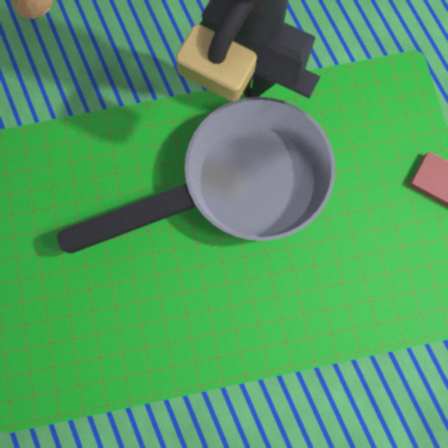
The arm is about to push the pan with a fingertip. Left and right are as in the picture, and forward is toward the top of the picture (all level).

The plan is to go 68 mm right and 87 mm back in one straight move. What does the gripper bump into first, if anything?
The pan
